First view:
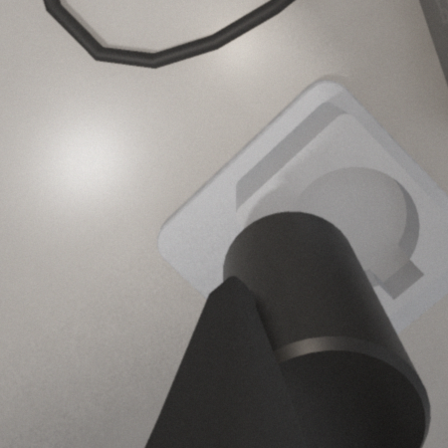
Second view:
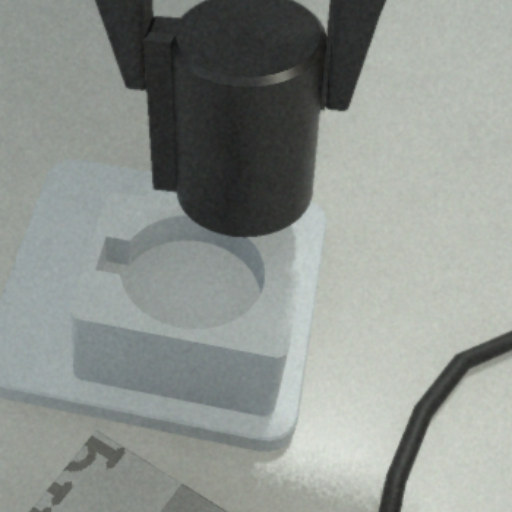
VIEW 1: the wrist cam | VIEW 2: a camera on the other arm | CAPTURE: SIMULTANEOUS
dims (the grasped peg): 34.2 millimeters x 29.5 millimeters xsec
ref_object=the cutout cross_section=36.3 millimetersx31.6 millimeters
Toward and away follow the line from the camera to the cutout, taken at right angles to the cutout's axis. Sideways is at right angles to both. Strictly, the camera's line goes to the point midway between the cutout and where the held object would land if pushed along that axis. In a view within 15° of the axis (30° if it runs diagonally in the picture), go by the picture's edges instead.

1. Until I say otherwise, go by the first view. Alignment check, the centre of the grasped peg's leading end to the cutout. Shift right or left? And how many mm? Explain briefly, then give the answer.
Leading end at (288, 269), cutout at (353, 230)
Gap along the axis ≈ 10.6 mm
Pushed straight in, it lands at (284, 249)
Its miss has a component of 71.3 px left
Scale that way ≈ 4.14 px/mm
Offset = 71.3 / 4.14 = 17.2 mm
Answer: right, 17.2 mm
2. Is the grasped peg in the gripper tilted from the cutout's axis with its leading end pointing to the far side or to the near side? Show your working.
Leading end at (288, 269)
30 mm back along its center line: (313, 369)
If it were straight, that would be at (308, 353)
The difference has a component of 16.5 px to the far side
At about 5.59 px/mm, that's 16.5 / 5.59 = 3.0 mm
Its tail end leans asin(3.0 / 30) = 6° that way, so its leading end points to the near side
Answer: near side
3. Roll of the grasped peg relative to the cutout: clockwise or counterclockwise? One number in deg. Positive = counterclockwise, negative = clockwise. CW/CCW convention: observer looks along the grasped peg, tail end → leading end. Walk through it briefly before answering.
Across its leading end, its midline runs from (244, 305) to (334, 231)
Matched to the cutout, that would run from (245, 305) to (334, 231)
So it's rolled about 1° clockwise
Answer: -1
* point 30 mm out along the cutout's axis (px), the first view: (392, 293)
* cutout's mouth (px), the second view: (192, 269)
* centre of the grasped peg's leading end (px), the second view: (244, 192)
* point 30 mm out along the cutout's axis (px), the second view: (201, 174)
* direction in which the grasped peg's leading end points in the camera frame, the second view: [0.07, 0.66, 0.74]
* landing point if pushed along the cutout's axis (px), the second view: (239, 223)
